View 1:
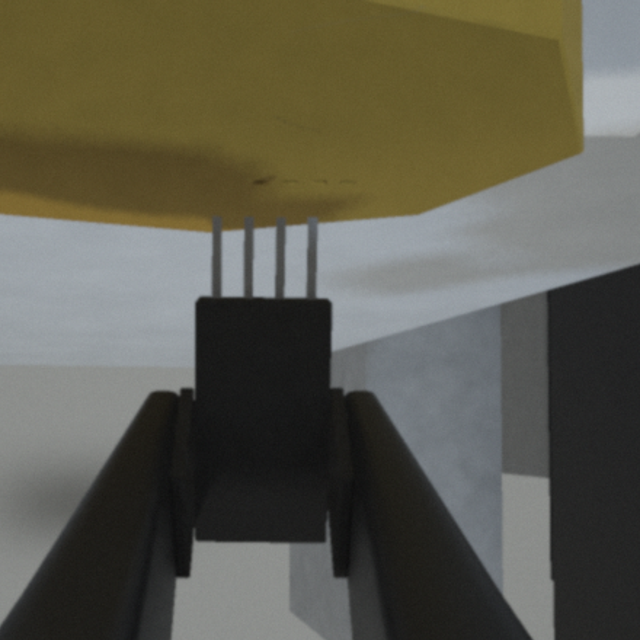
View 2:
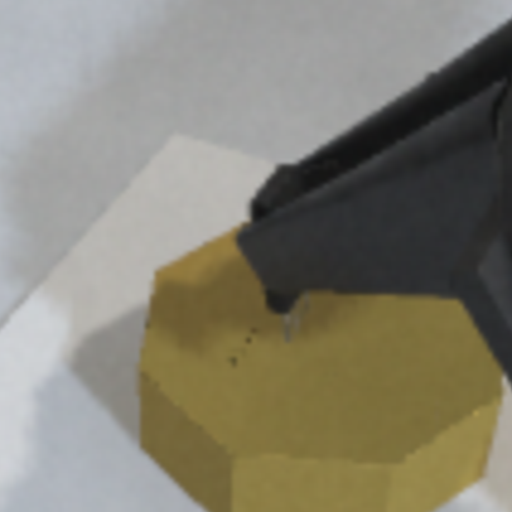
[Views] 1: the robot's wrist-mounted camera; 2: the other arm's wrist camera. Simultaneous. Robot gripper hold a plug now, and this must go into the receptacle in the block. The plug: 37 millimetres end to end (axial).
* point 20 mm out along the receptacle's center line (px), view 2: [246, 278]
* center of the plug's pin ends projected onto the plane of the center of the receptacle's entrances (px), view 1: [265, 157]
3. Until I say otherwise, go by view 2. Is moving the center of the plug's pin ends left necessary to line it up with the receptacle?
yes
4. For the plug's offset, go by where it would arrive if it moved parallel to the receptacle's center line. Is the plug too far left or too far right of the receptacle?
right
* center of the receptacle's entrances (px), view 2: [244, 345]
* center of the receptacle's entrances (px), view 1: [304, 182]
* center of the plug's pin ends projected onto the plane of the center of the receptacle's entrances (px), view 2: [296, 346]
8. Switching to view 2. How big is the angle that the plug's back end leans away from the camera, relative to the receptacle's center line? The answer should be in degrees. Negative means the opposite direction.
5.6
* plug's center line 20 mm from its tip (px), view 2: [285, 250]
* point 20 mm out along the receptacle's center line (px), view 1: [304, 347]
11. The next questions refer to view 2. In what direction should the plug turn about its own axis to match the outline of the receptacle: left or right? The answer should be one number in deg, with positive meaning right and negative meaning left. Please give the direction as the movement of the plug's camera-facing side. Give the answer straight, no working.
-0.8
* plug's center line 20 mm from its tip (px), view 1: [262, 396]
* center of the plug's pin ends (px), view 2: [298, 325]
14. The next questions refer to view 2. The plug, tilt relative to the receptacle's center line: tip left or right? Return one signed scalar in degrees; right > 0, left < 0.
10.9
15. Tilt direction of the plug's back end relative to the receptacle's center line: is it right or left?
left
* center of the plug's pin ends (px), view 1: [265, 217]
